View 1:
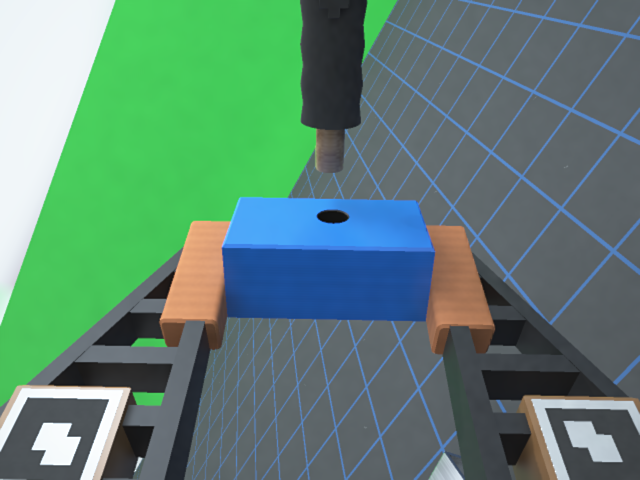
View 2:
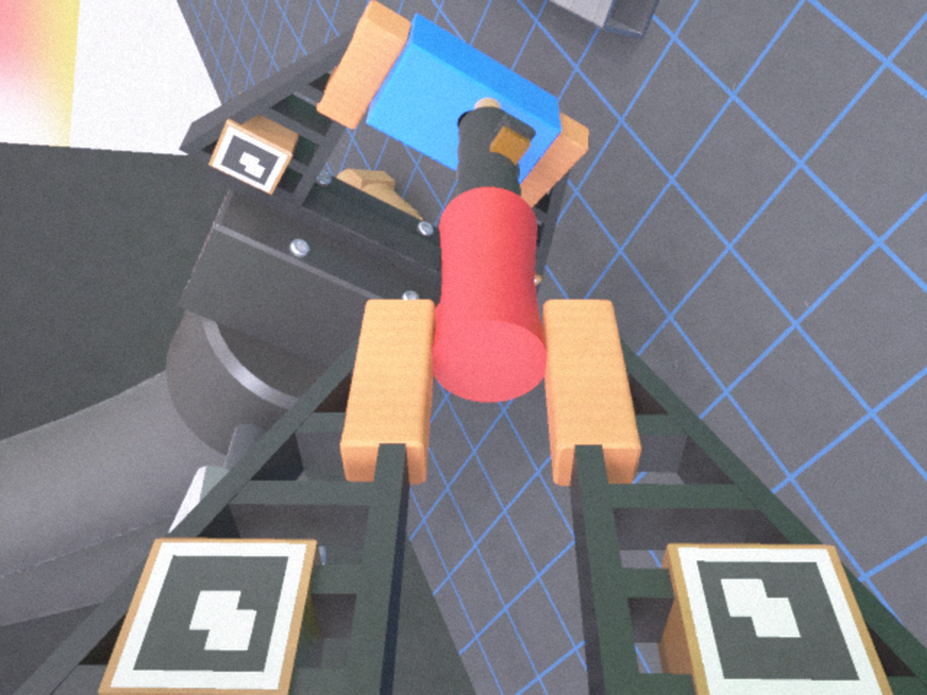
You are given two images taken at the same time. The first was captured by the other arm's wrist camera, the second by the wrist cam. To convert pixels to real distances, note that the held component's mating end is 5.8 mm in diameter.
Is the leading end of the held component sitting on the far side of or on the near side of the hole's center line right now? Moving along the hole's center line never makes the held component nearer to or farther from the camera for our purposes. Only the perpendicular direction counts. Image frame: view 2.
Near side
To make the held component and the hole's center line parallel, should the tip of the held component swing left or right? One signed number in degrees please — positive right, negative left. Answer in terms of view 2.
0.0
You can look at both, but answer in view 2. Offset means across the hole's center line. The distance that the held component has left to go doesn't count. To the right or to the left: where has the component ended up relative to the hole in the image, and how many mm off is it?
To the right, 3.4 mm
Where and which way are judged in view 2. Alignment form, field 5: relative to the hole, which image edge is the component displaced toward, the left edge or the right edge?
Right edge
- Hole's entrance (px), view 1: (332, 216)
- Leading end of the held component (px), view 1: (329, 168)
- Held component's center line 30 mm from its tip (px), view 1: (333, 9)
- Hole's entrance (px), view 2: (471, 123)
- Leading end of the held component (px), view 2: (487, 109)
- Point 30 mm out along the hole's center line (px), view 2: (469, 200)
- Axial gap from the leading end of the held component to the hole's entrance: 7.1 mm
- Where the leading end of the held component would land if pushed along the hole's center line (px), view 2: (487, 93)
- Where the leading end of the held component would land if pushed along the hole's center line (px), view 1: (328, 200)
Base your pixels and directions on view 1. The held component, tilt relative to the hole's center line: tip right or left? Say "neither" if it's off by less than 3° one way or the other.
neither
